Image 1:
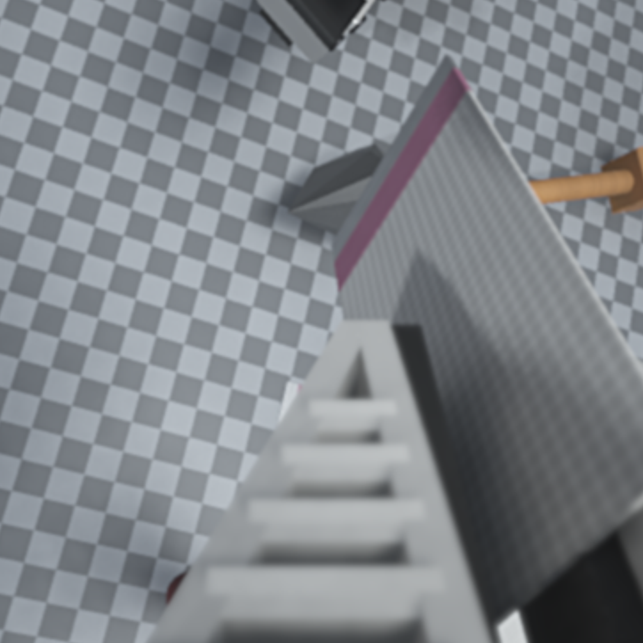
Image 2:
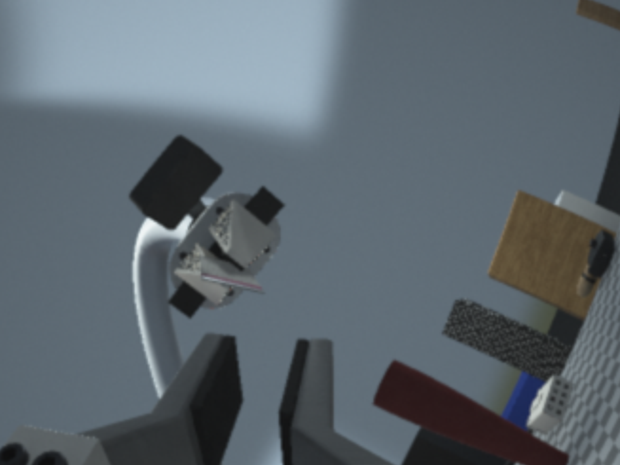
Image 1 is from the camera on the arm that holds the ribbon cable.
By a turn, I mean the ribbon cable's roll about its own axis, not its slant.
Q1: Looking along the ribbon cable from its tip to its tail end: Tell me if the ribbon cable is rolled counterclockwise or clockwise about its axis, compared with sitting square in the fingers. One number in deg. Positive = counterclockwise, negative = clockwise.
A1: 25

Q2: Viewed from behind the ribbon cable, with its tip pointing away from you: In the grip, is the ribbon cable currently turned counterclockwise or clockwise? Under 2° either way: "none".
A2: Clockwise
